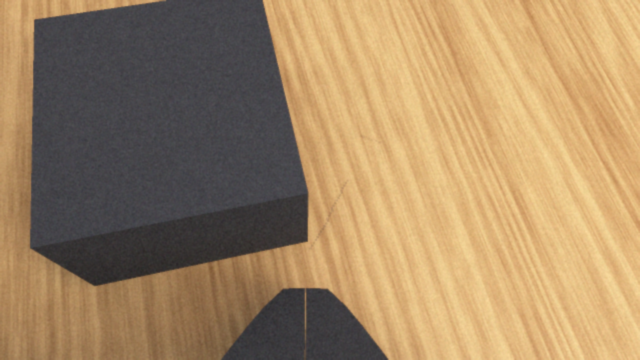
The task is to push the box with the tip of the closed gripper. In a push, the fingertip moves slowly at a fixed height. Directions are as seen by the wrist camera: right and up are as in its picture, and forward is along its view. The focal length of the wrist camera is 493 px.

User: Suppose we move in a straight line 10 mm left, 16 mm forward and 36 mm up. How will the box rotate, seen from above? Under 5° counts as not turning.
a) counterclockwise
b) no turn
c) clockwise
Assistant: a

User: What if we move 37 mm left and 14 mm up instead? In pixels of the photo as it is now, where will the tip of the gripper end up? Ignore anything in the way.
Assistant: (161, 240)

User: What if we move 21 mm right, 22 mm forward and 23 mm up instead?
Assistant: (376, 202)

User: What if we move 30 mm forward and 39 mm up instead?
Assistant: (308, 150)
